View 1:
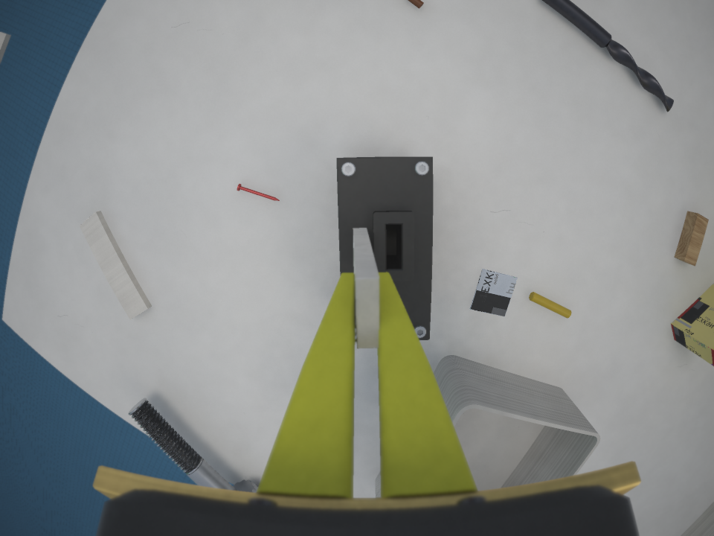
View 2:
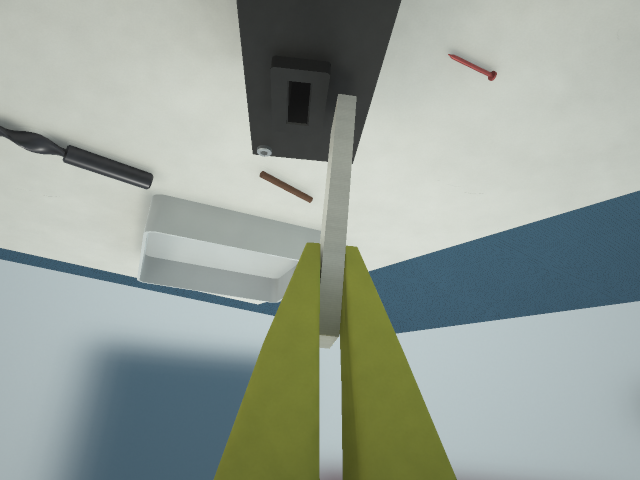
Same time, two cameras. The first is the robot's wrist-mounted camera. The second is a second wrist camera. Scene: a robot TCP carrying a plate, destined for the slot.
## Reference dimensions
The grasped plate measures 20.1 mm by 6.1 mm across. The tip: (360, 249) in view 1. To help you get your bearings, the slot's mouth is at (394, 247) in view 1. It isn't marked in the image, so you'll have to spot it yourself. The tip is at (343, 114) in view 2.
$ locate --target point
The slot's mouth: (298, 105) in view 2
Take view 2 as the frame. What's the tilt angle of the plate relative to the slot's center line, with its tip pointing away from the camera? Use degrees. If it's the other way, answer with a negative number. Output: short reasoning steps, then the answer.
If it were straight, the plate would be seen about 51° from end-on
It's seen about 50° from end-on
Its tail end leans 51 - 50 = 1° towards the camera, so its tip points away from the camera
Final answer: +1

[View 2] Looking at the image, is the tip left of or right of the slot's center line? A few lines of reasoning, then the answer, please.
Tip at (343, 114), slot at (298, 105)
Gap along the axis ≈ 2.4 mm
Pushed straight in, it lands at (343, 109)
Its miss has a component of 45.0 px right
Scale that way ≈ 2.86 px/mm
Offset = 45.0 / 2.86 = 15.7 mm
Final answer: right

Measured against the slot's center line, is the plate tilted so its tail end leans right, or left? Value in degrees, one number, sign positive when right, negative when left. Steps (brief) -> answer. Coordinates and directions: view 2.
Tip at (343, 114)
50 mm back along its center line: (331, 246)
If it were straight, that would be at (337, 248)
The difference has a component of 5.7 px left
At about 3.3 px/mm, that's 5.7 / 3.3 = 1.7 mm
Its tail end leans asin(1.7 / 50) = 2° that way, so its tip points right
Final answer: -2
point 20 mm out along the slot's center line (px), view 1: (397, 256)
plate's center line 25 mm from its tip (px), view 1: (361, 263)
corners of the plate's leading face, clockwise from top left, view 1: (353, 228), (366, 227), (367, 270), (353, 270)
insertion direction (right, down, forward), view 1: [0.02, -0.25, 0.97]
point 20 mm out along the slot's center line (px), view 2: (293, 153)
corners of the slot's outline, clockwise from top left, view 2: (288, 82), (310, 84), (306, 125), (287, 123)
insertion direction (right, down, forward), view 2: [0.06, -0.92, 0.38]
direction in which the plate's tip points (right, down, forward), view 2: [0.09, -0.91, 0.40]
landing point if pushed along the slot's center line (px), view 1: (360, 248)

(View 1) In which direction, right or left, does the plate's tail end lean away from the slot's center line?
right

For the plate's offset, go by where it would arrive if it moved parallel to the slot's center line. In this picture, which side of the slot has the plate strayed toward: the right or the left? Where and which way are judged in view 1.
It has strayed toward the left.

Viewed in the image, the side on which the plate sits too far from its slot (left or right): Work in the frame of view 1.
Left
